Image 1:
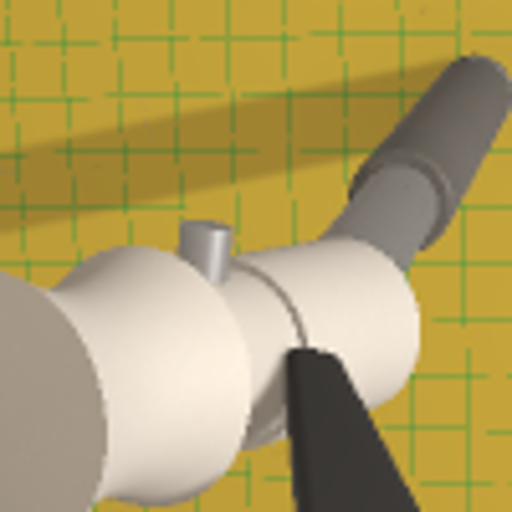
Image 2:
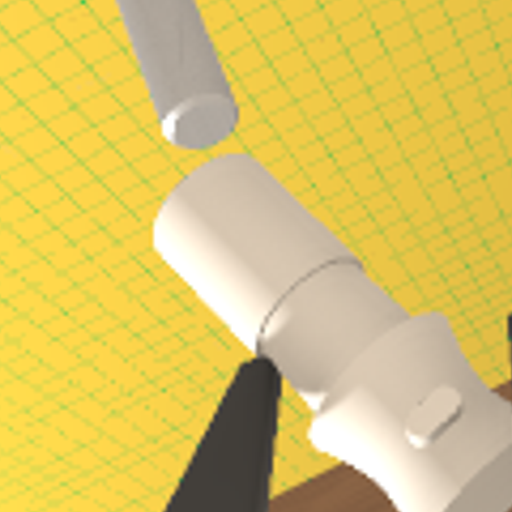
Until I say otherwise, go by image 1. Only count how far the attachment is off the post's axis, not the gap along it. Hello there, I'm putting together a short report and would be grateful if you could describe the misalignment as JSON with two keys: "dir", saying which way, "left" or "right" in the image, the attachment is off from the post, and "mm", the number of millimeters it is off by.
{"dir": "right", "mm": 3}
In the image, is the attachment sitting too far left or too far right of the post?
Right
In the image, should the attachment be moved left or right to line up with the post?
Left
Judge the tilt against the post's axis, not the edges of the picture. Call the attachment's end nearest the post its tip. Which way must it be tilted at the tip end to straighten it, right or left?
left
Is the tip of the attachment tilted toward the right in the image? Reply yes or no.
yes
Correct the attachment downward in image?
Yes
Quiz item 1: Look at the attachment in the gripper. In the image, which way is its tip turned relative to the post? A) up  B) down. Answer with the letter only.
B
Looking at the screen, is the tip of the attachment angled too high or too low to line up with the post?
Too low
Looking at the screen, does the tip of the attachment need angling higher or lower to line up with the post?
Higher
